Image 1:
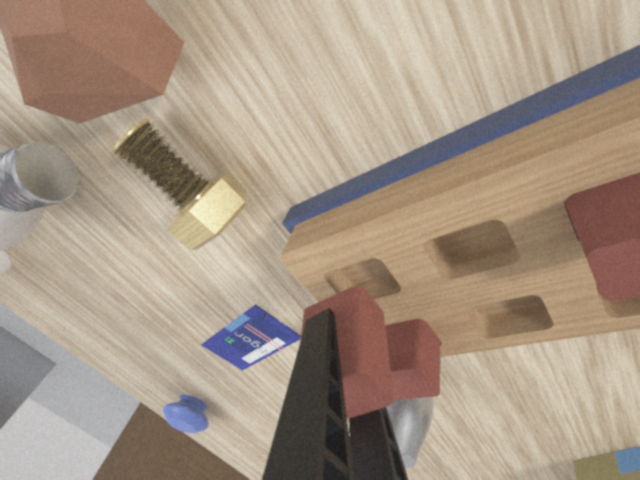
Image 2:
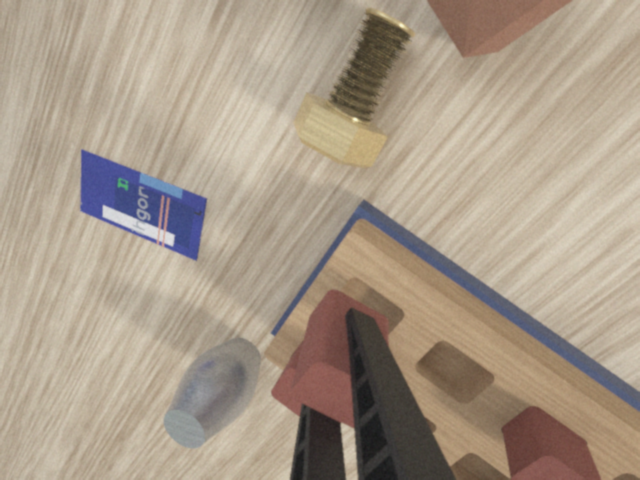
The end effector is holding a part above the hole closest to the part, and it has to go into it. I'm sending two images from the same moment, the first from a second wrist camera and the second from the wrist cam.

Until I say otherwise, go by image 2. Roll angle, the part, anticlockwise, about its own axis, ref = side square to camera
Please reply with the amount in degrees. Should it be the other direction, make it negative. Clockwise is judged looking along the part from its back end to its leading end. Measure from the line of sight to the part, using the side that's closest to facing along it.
-27
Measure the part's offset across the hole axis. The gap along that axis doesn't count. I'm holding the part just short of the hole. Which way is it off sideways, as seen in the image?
Left.
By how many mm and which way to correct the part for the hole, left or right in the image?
5 mm right
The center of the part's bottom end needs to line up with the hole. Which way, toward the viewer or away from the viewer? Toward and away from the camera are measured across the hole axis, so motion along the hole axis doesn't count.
Away
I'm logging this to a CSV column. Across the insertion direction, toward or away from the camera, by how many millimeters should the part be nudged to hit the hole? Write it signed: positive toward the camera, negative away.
-1
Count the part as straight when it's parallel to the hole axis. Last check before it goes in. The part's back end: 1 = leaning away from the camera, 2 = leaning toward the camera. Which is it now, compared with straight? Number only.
1
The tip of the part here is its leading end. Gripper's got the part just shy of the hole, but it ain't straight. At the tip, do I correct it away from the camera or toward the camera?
Away
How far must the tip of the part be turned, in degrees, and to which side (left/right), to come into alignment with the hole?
11 degrees, right
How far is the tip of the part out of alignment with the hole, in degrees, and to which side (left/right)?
11 degrees, left
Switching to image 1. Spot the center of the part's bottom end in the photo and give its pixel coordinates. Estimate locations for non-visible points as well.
(343, 312)
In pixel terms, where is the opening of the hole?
(361, 282)
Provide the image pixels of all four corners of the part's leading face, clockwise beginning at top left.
(300, 310), (359, 283), (386, 315), (329, 338)
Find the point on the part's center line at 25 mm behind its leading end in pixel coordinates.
(343, 373)
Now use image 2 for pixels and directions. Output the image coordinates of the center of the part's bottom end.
(348, 319)
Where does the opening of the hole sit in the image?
(366, 310)
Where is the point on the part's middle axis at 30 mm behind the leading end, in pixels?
(340, 386)
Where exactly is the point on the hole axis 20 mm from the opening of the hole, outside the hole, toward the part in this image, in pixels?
(356, 338)
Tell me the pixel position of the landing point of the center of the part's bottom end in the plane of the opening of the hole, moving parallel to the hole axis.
(355, 302)
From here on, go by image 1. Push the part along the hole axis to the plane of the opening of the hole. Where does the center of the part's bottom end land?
(350, 286)
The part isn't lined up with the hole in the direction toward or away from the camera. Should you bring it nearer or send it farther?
Nearer
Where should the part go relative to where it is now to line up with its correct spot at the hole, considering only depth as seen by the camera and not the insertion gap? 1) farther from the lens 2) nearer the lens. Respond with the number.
2
